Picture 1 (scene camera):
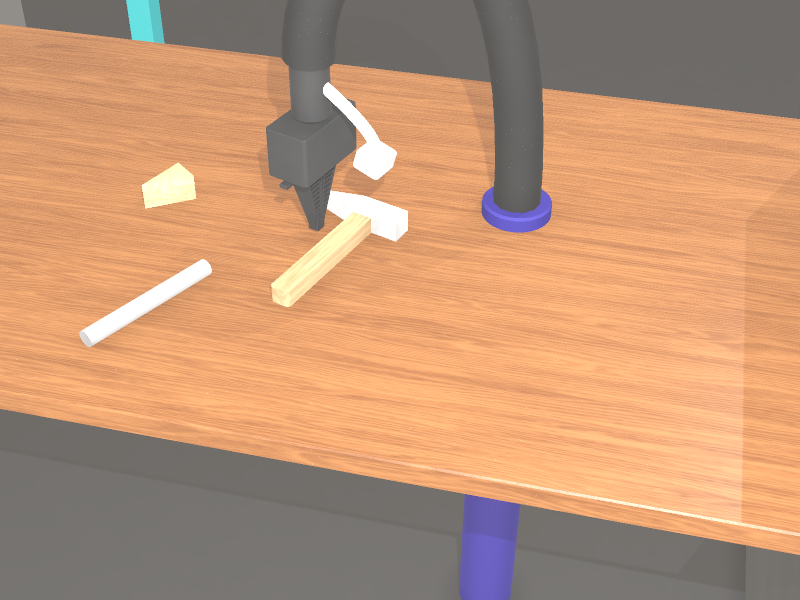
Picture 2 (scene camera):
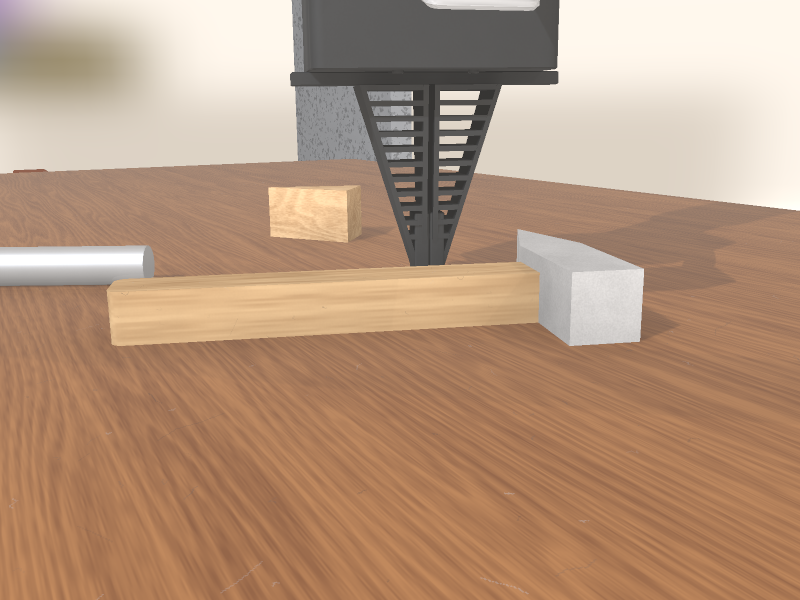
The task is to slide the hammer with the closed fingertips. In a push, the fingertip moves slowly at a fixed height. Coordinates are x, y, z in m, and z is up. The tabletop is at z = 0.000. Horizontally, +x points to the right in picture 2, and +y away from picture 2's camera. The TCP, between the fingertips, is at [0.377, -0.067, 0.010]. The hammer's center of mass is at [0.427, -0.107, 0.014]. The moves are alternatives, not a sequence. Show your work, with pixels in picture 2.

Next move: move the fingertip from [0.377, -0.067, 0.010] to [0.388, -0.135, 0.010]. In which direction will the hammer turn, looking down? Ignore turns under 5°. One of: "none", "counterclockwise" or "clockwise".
Center of mass: [542, 285]
Path: [426, 278] to [460, 311]
Looking along the push, its line passes 0.043 m right of the center of mass.
Pushing on the right turns it counterclockwise.
Answer: counterclockwise

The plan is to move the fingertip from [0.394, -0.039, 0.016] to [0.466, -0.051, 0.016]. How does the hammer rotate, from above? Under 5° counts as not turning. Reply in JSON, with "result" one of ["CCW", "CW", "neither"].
Center of mass: [542, 285]
Path: [458, 255] to [601, 258]
Looking along the push, its line passes 0.062 m left of the center of mass.
Pushing on the left turns it clockwise.
Answer: {"result": "CW"}

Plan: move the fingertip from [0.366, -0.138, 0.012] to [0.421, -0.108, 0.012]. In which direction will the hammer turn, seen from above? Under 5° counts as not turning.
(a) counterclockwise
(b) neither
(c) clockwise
Center of mass: [542, 285]
Path: [404, 309] to [529, 291]
Looking along the push, its line passes 0.002 m left of the center of mass.
The fingertip meets that side 72° from head-on, so it slides along it, and the force ends up left of the center of mass.
That turns it clockwise.
Answer: c
